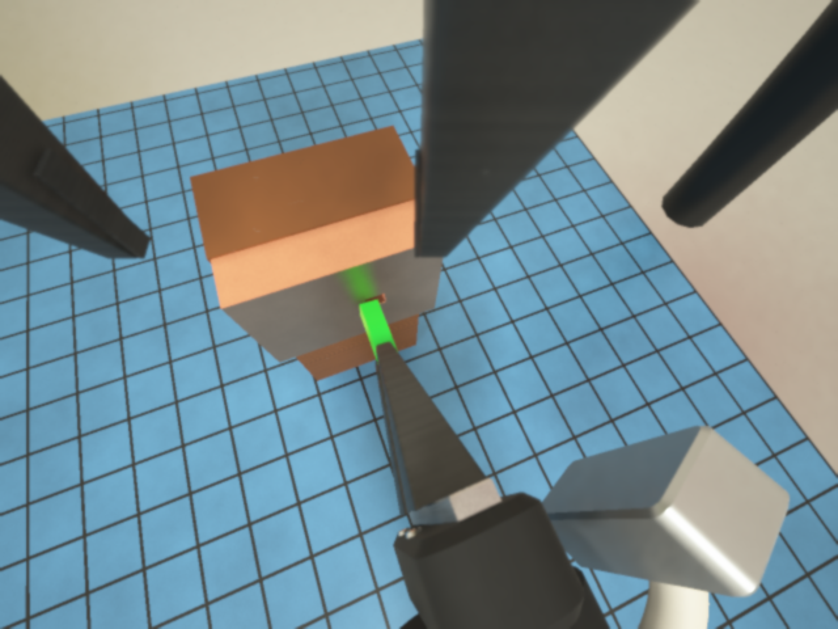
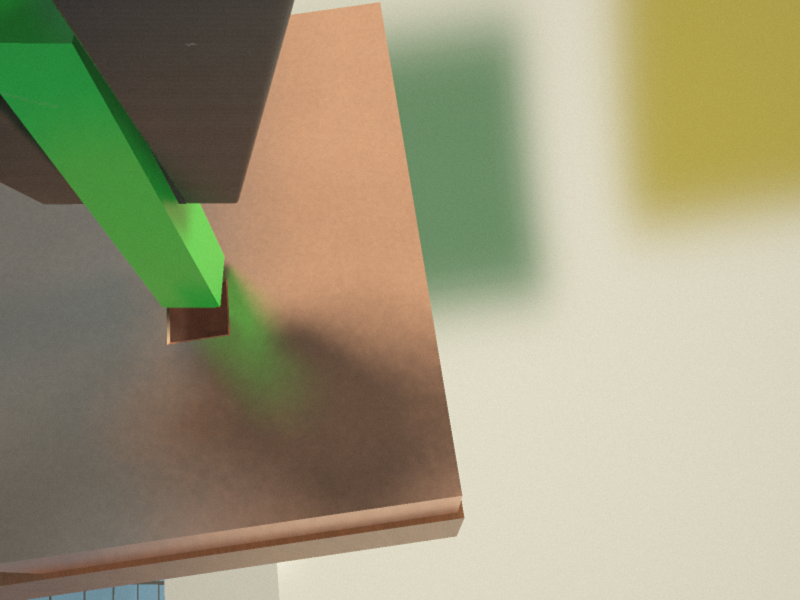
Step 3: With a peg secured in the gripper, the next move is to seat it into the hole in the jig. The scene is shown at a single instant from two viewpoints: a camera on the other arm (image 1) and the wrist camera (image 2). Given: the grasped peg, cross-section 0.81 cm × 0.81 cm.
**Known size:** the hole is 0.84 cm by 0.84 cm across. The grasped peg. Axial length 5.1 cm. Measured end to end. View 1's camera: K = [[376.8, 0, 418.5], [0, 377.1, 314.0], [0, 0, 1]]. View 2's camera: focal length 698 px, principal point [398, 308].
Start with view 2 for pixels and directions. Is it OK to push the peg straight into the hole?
Not yet. Swing the peg's tail end 4 degrees left, pivoting on its tip. Roll it 7 degrees counterclockwise, as seen from its tail end. Shift the peg 3.9 mm down in the image. Then push it straight in.
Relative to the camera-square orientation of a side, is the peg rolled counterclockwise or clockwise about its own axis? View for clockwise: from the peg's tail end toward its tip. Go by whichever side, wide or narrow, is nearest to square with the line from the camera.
Clockwise
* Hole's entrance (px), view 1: [375, 301]
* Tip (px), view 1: [368, 306]
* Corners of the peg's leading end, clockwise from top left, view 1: [359, 304], [377, 299], [377, 309], [359, 313]
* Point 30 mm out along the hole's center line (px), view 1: [399, 361]
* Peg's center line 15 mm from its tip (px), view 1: [379, 335]
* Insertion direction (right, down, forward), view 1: [-0.37, -0.86, 0.36]
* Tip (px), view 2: [194, 281]
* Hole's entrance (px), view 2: [197, 310]
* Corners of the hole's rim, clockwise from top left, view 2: [168, 288], [225, 280], [227, 333], [169, 342]
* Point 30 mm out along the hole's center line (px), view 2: [108, 205]
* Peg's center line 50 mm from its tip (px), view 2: [35, 15]
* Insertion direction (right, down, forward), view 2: [0.05, 0.37, 0.93]
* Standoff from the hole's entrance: 1.6 mm
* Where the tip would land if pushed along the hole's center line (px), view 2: [197, 286]
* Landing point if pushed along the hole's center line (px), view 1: [367, 303]
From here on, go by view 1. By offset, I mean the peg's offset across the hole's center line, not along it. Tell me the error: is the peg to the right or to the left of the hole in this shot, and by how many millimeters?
To the left, 3.9 millimeters
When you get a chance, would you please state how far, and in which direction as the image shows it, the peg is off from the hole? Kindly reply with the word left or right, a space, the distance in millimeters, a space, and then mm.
left 3.9 mm
